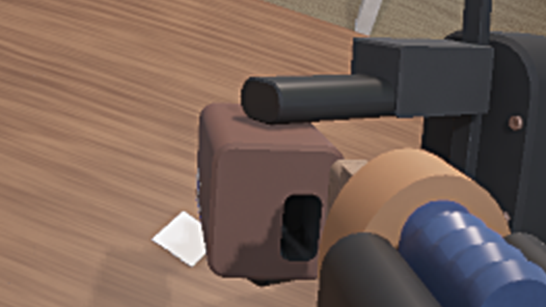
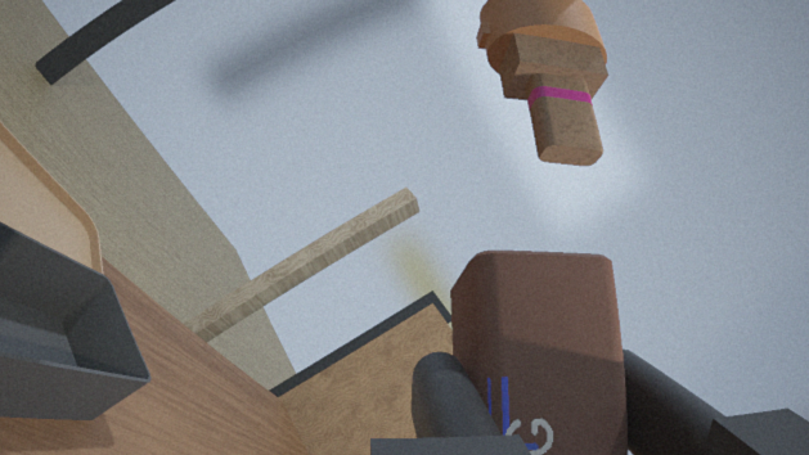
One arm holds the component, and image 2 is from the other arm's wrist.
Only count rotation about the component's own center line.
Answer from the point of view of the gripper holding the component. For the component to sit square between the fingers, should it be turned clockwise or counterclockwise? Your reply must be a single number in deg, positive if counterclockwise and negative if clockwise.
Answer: 0
